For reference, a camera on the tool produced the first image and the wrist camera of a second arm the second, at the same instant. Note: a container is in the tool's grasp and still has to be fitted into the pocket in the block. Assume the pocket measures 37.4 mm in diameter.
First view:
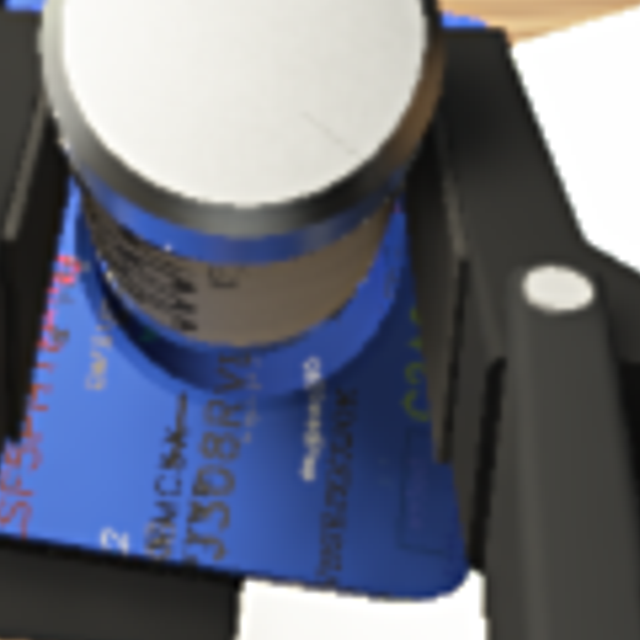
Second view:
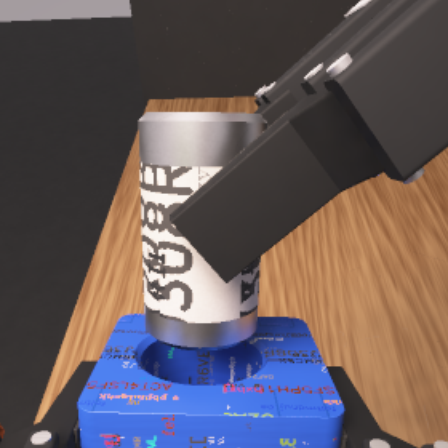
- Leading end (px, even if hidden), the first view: [236, 207]
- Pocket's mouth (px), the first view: [247, 228]
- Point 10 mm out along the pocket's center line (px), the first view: [249, 208]
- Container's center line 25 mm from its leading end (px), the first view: [238, 146]
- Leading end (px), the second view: [200, 329]
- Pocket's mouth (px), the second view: [202, 351]
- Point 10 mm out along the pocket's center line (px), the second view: [202, 321]
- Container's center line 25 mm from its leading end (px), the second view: [201, 247]
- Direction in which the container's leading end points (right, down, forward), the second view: [-0.01, 0.95, 0.32]
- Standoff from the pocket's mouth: 8 mm
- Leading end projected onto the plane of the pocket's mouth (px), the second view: [200, 353]
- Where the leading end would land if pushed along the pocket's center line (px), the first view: [235, 223]
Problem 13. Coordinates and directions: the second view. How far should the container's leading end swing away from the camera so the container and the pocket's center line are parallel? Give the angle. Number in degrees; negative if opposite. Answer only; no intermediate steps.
0
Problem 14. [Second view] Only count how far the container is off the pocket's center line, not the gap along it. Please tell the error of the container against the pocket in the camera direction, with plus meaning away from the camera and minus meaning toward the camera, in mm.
-1 mm
